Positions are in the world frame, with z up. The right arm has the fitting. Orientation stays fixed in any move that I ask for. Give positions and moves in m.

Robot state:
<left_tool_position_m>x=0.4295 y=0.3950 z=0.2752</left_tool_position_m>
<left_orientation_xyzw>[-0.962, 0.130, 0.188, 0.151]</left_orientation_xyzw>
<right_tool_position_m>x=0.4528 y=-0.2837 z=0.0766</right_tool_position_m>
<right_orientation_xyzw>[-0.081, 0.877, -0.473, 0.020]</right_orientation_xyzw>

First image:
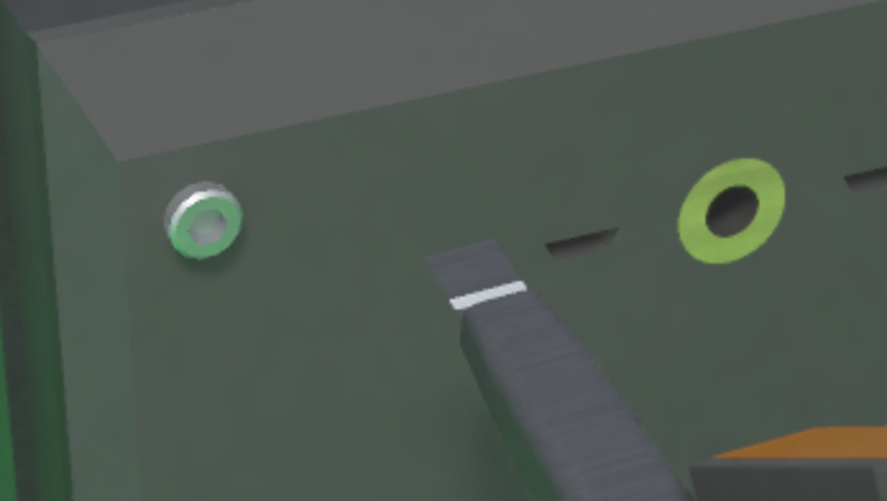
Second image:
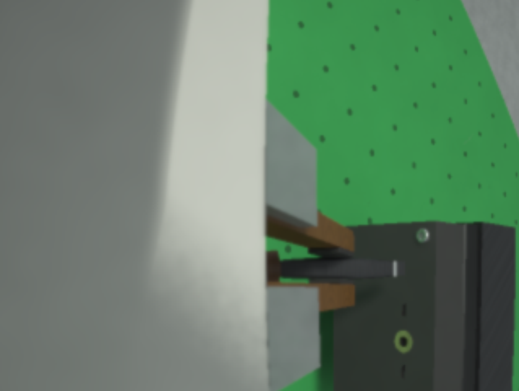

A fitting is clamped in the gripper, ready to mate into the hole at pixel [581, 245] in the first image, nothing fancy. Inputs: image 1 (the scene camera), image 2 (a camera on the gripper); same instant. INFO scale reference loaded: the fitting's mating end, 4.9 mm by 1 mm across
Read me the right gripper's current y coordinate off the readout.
-0.2837 m

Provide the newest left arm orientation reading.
[-0.962, 0.130, 0.188, 0.151]
